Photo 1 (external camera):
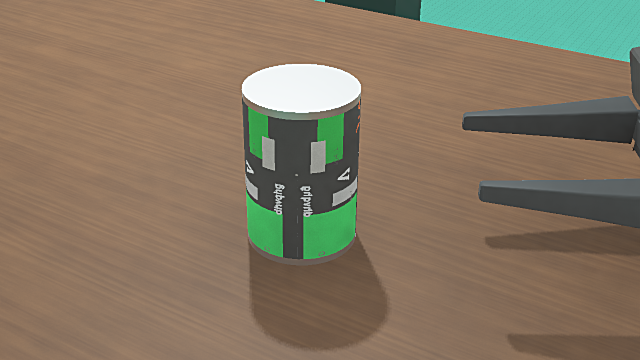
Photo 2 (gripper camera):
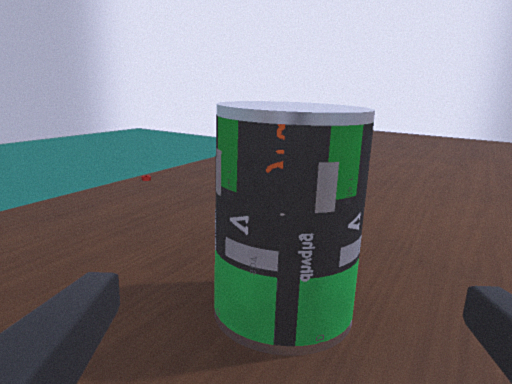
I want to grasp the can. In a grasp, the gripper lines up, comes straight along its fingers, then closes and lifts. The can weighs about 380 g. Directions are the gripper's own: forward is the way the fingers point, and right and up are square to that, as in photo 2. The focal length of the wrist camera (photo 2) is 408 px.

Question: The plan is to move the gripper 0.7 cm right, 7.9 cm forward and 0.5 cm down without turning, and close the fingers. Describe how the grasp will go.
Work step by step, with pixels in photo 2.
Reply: Open fingertips: (195, 209) and (390, 216)
Their height above the table: 6.6 cm
Way in: clear.
The fingers overlap it by 0.9 cm from their tips.
They only catch its edge, so the first finger pushes it aside.
Answer: A finger catches its edge, and pushes it aside.
